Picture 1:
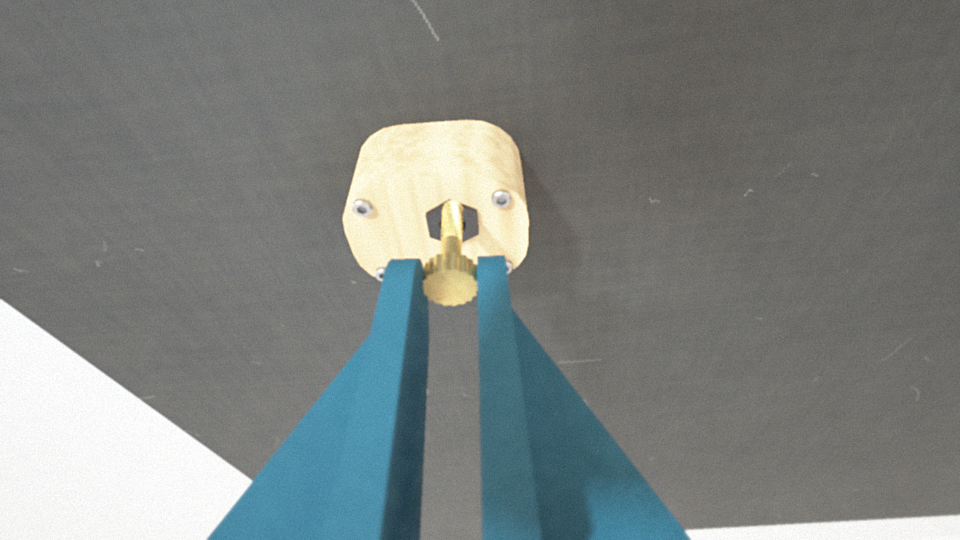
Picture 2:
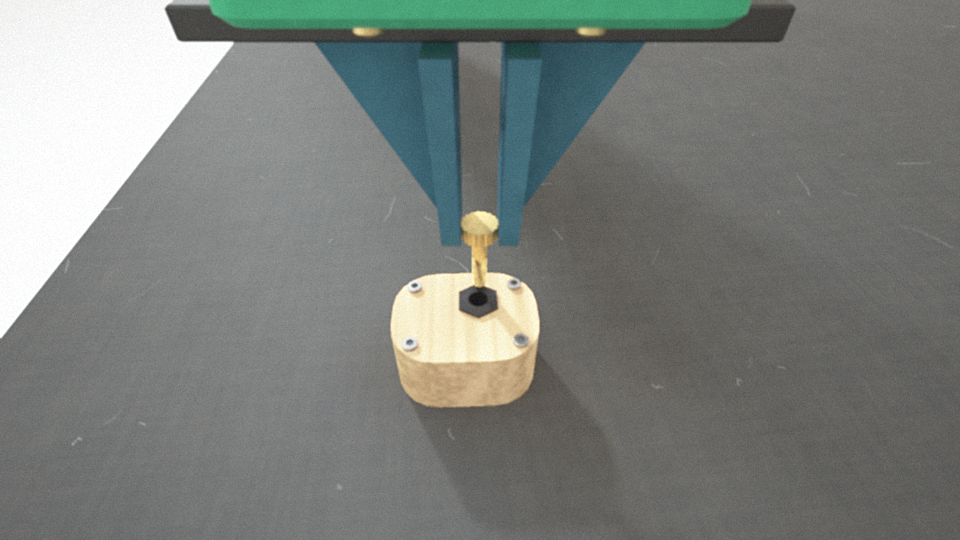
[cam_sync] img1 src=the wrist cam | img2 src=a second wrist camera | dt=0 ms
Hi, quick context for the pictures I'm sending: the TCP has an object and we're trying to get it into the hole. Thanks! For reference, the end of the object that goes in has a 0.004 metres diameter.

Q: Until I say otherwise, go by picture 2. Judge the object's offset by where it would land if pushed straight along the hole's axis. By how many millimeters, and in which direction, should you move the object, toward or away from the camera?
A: 5.6 mm toward the camera
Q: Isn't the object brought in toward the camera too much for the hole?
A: No
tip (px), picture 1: (452, 207)
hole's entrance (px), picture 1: (452, 225)
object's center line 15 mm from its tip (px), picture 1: (451, 262)
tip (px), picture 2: (479, 281)
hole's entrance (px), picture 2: (478, 299)
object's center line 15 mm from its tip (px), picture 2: (479, 241)
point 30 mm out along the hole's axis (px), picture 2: (477, 210)
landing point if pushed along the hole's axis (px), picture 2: (479, 284)
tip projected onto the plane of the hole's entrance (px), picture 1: (452, 204)
